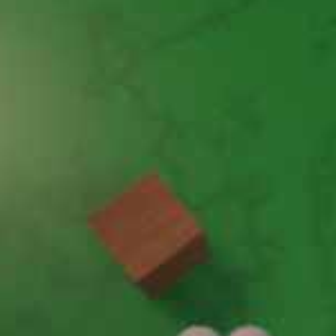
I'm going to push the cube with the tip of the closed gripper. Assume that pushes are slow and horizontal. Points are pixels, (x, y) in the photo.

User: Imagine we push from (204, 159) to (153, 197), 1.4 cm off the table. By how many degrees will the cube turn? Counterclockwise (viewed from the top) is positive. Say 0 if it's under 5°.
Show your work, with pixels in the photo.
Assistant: In the photo, it goes mostly left.
The center of mass is at (151, 237).
The push's line passes above the center of mass.
Pushing left, above the center of mass, turns it counterclockwise.
Answer: 26
